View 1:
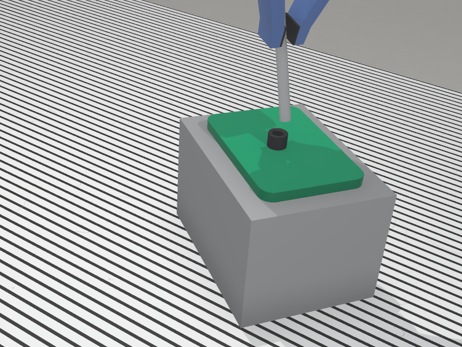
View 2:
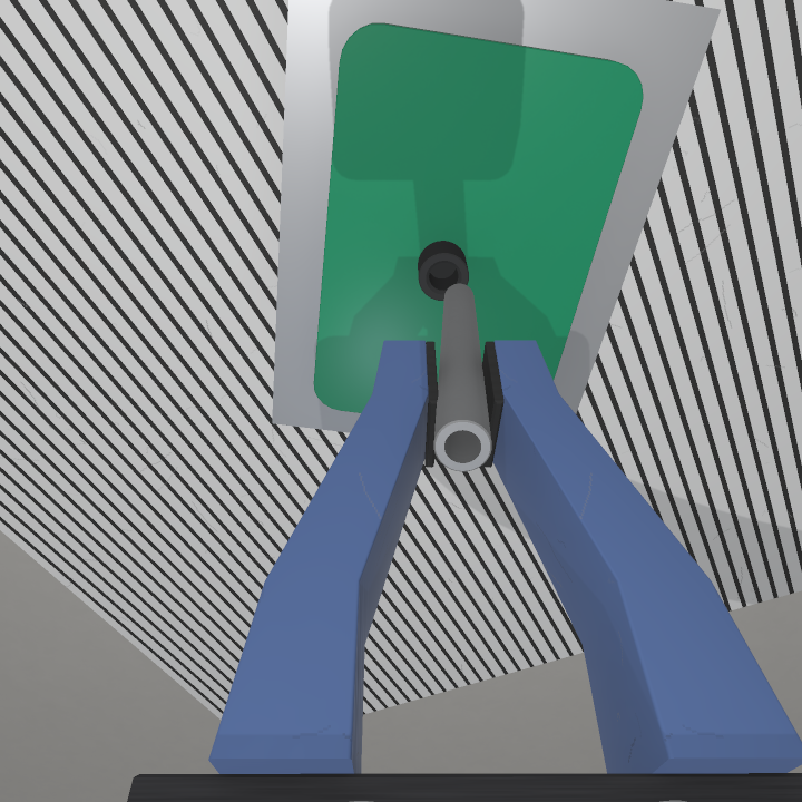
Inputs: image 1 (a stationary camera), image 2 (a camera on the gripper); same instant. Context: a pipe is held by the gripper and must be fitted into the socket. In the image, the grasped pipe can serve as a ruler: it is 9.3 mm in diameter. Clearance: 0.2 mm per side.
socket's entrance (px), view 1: [278, 132]
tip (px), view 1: [285, 119]
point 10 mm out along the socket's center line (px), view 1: [279, 121]
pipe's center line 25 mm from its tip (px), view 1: [283, 90]
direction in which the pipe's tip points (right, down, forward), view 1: [0.08, 0.90, 0.42]
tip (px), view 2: [459, 298]
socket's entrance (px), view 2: [443, 277]
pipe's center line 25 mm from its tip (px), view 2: [459, 318]
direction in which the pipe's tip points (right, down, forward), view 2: [0.09, -0.38, 0.92]
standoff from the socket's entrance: 11.8 mm
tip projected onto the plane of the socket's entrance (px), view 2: [456, 283]
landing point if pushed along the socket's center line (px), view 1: [283, 132]
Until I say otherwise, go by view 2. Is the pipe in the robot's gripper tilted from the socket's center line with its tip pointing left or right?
right
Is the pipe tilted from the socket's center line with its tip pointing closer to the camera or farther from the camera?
farther
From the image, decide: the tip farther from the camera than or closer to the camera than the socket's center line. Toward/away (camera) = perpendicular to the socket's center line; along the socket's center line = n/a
farther
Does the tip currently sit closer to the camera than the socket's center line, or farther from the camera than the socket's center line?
farther
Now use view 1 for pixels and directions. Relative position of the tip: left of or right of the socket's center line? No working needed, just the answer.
right
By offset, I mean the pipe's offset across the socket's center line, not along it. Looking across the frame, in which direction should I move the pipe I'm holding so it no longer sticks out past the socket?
To the left.
